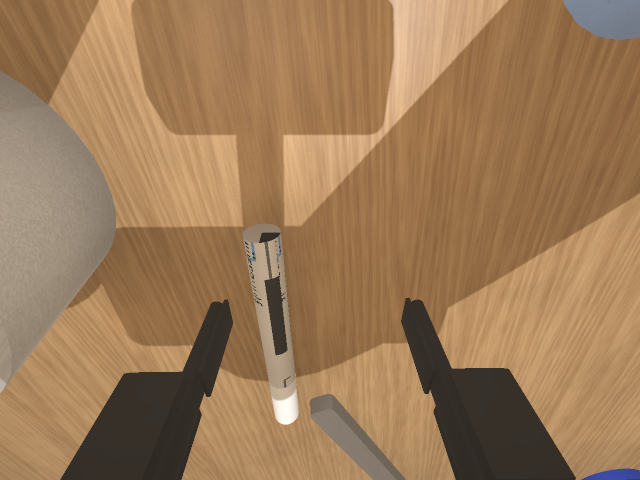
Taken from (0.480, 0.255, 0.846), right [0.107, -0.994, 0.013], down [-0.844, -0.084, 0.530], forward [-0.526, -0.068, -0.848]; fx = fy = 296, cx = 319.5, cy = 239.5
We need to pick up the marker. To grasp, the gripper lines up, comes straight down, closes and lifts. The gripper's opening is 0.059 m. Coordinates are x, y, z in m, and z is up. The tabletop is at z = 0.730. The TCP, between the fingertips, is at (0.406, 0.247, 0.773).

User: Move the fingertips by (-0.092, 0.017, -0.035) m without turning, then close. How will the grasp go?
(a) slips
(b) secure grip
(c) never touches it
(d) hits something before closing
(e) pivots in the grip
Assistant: b

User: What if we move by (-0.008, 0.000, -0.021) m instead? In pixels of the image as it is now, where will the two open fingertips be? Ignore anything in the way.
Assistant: (244, 287) and (385, 286)

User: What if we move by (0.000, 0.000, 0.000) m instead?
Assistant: (231, 311) and (402, 310)

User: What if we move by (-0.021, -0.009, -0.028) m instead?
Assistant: (267, 301) and (394, 299)

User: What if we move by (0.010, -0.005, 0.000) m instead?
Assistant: (244, 290) and (425, 288)

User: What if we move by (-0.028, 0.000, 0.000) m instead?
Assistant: (234, 361) and (385, 360)
